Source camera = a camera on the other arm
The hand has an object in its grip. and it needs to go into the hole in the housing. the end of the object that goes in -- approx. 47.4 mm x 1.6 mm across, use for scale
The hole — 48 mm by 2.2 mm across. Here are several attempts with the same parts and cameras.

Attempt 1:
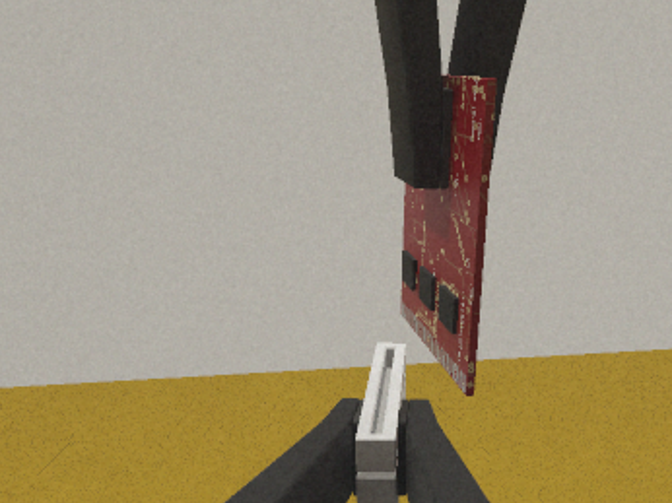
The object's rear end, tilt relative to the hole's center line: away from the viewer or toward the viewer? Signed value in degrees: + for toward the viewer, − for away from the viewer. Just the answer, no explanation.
1
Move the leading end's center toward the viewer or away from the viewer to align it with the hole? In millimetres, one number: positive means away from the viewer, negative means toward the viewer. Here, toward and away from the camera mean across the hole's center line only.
6.4
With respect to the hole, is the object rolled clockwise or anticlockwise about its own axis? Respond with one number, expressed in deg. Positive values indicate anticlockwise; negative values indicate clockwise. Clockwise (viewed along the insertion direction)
17
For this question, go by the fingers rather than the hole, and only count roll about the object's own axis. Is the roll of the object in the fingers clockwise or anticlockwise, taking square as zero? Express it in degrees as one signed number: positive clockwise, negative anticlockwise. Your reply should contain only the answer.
0
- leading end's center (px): x=432, y=349
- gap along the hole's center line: 10.8 mm

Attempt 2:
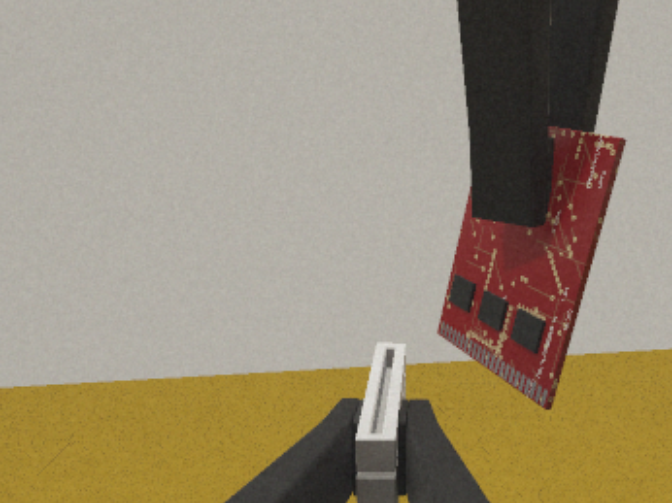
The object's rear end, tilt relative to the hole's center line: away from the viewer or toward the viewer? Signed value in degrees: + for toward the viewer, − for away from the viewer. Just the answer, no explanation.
-4
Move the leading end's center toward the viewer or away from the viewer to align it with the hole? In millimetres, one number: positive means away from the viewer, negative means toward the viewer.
-4.6
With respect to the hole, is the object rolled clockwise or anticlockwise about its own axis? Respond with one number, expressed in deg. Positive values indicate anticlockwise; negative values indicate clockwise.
28
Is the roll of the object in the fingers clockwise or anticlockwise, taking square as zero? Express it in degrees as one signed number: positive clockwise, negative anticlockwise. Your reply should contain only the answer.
21
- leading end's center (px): x=487, y=367
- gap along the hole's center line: 2.5 mm

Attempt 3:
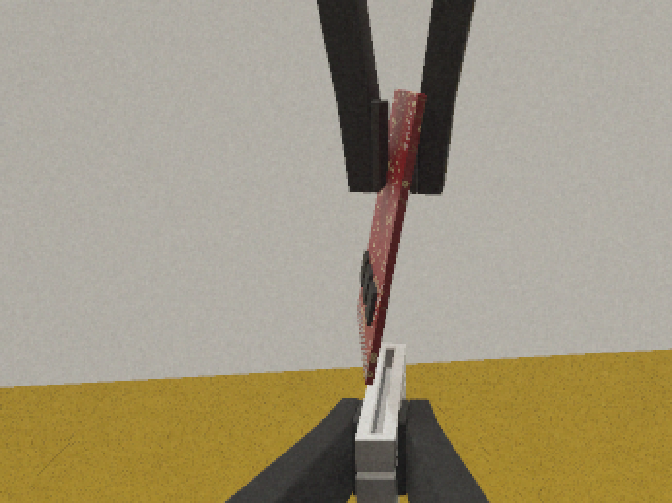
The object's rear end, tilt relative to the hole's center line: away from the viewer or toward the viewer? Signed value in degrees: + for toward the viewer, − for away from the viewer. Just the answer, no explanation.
0
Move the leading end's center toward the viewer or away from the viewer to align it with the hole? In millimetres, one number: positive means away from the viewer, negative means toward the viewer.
-4.4
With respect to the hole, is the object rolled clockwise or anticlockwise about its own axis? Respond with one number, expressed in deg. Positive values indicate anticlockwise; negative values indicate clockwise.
8
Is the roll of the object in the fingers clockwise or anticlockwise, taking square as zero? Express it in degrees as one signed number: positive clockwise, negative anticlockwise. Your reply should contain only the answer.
-11
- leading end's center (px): x=363, y=342
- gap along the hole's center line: 8.5 mm
